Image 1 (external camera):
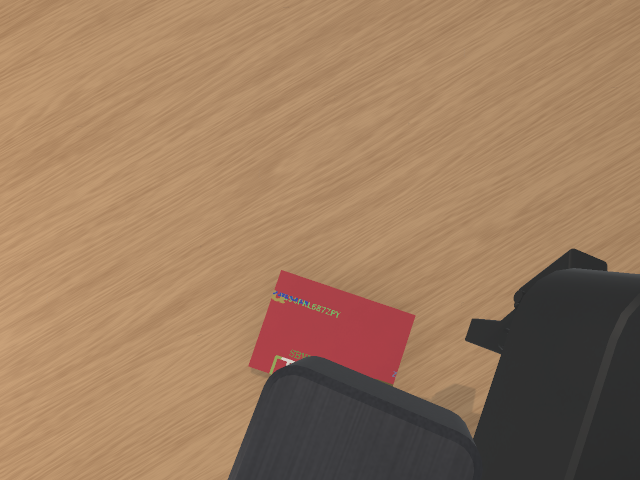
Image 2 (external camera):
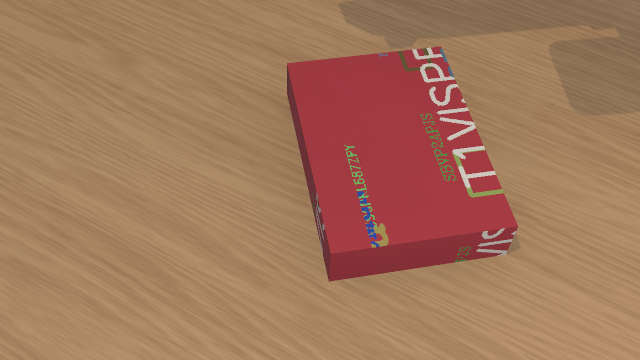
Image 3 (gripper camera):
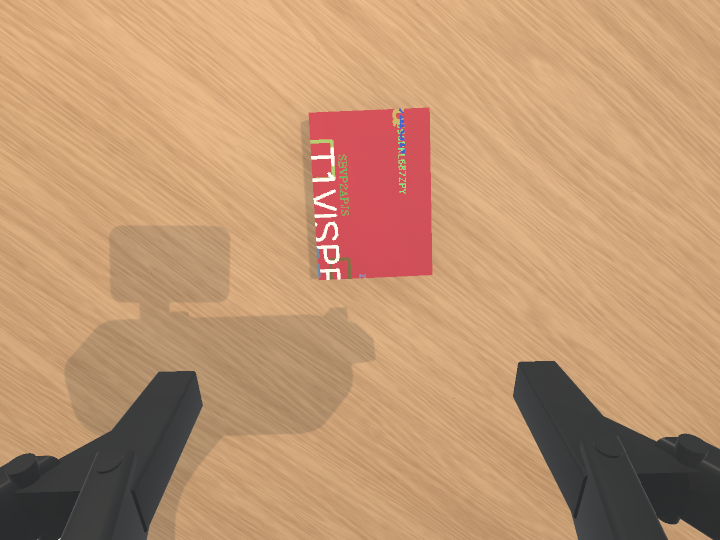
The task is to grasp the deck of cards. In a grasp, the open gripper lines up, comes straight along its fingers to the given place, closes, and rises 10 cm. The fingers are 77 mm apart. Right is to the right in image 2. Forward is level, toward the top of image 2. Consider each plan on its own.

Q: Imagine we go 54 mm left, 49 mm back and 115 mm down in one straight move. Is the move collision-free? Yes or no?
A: Yes

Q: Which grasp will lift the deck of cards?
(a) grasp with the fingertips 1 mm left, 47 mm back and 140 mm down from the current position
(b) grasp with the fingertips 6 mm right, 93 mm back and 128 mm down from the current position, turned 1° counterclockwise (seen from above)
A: (a)

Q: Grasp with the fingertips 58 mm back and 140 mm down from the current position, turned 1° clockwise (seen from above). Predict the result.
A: It's held firmly, and lifts cleanly.

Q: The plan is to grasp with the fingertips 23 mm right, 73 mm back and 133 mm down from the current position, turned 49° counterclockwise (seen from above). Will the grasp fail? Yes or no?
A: Yes

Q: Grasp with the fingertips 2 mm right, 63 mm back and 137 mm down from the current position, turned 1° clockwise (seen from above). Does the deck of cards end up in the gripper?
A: Yes

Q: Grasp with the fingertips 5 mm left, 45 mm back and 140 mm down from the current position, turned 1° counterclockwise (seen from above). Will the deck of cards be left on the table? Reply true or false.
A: false

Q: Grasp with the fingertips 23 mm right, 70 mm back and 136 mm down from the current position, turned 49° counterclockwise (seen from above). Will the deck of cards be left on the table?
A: Yes

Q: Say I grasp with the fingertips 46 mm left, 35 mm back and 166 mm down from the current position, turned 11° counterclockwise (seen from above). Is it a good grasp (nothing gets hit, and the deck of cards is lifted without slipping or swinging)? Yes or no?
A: No

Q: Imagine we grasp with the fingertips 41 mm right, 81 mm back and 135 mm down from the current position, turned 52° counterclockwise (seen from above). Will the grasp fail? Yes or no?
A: Yes

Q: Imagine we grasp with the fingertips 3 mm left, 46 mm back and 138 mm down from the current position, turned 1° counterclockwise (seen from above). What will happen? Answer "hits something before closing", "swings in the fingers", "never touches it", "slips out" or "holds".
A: holds

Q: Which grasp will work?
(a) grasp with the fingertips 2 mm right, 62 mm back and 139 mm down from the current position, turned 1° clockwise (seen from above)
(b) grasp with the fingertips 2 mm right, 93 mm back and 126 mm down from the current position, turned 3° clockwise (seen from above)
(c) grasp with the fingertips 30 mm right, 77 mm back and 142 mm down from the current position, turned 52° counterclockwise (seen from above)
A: (a)
